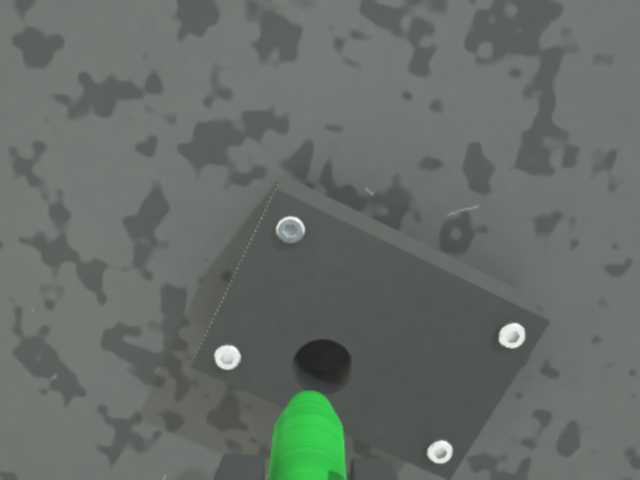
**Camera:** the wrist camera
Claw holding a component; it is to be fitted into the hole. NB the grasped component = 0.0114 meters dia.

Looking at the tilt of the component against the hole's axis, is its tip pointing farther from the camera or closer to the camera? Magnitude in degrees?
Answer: closer, 4 degrees
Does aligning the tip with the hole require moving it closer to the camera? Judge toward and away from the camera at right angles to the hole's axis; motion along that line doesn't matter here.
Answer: yes
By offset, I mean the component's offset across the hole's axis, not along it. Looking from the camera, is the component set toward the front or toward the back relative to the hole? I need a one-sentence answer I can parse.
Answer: It is set toward the back.
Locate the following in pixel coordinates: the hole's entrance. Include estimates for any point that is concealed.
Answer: (322, 367)
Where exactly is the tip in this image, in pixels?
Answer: (309, 409)
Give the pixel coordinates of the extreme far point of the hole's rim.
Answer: (322, 395)
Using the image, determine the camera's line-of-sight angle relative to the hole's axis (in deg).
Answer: 27 degrees
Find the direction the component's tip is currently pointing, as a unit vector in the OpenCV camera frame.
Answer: [0.00, -0.31, 0.95]
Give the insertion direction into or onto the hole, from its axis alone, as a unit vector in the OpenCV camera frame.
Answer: [0.00, -0.25, 0.97]
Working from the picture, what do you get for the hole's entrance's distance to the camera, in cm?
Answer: 11.7 cm
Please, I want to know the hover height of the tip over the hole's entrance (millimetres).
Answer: 11.1 mm
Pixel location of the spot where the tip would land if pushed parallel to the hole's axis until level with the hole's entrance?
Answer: (310, 379)
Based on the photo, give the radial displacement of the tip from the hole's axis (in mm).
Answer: 3.4 mm
